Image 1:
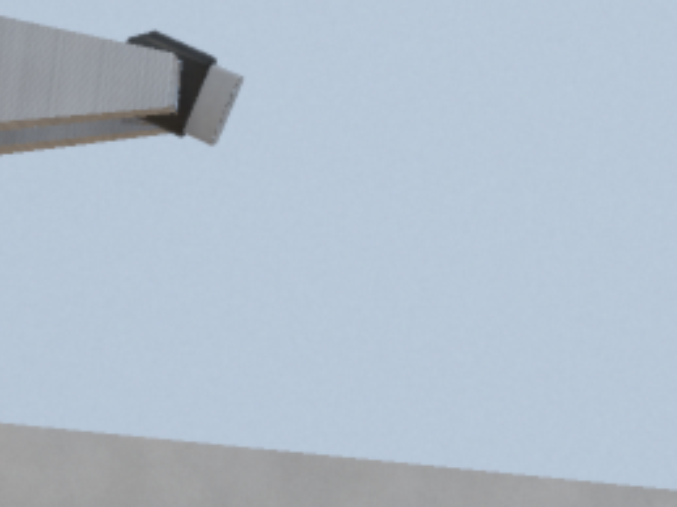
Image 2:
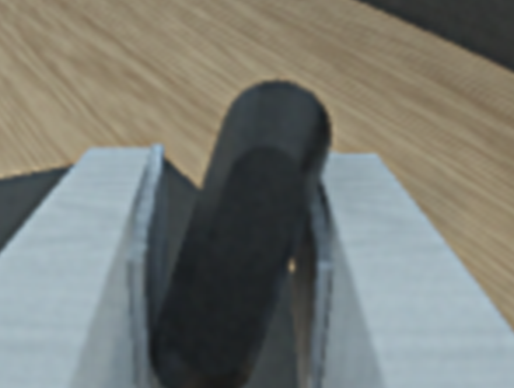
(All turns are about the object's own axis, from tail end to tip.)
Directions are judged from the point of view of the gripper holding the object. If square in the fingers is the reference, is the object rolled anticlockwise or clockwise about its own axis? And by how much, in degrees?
17° clockwise

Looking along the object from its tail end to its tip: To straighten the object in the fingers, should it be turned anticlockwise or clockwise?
anticlockwise

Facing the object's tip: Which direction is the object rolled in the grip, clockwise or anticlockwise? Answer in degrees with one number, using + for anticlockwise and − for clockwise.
17
